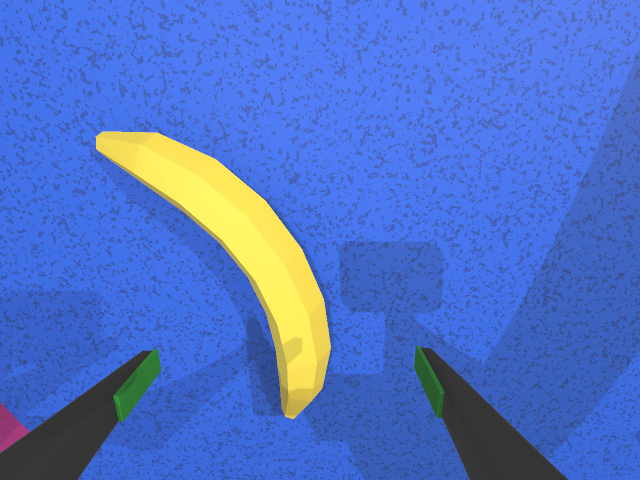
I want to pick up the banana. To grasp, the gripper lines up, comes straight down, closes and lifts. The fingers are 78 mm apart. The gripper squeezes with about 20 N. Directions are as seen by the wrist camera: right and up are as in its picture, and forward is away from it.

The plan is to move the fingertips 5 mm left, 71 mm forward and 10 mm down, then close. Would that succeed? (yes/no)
yes

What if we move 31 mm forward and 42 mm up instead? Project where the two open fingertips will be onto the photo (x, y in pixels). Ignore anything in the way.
[200, 225] and [390, 223]

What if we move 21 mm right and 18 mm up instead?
[228, 299] and [482, 297]

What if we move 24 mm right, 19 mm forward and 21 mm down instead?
[253, 395] and [462, 392]

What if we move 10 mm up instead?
[160, 326] and [414, 323]
